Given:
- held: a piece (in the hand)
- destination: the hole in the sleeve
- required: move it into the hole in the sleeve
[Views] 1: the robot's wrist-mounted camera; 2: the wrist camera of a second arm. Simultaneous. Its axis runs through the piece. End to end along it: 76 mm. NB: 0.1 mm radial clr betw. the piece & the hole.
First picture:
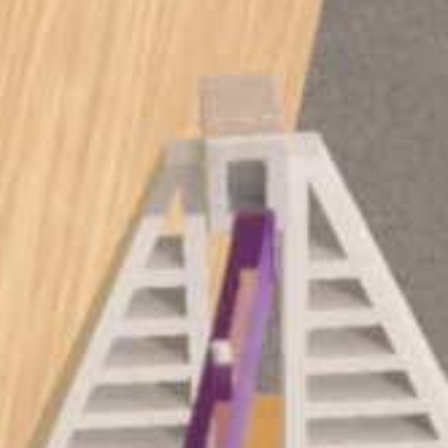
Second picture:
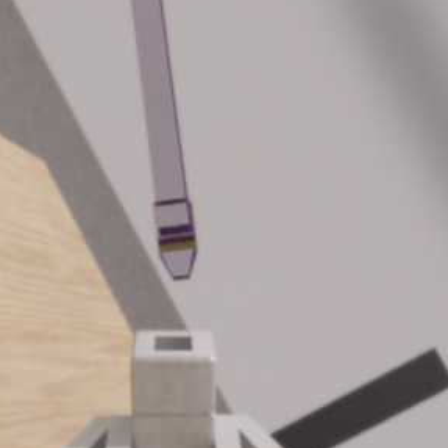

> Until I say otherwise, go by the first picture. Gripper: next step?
Tilt the piece's back end 7° right and 2° to the far side, pivoting on its leading end. Move the piece 0.7 mm left and 1.6 mm to the near side. Then guide it straight in.
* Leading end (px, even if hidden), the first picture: (259, 226)
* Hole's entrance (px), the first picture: (247, 187)
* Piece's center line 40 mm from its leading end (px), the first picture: (222, 406)
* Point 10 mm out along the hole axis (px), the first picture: (251, 221)
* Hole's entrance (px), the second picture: (173, 343)
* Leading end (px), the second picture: (181, 277)
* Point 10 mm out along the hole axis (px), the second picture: (173, 255)
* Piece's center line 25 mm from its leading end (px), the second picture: (150, 38)
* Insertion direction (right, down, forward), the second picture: [0.00, 0.97, 0.25]
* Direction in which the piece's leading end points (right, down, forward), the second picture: [0.13, 0.97, 0.23]
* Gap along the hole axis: 7.8 mm
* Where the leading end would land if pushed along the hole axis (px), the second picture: (180, 347)
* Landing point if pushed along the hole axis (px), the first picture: (255, 199)

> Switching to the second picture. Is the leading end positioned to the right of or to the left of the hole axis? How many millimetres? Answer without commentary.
Right, 0.9 mm

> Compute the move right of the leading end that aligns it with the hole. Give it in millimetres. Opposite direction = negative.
-0.9
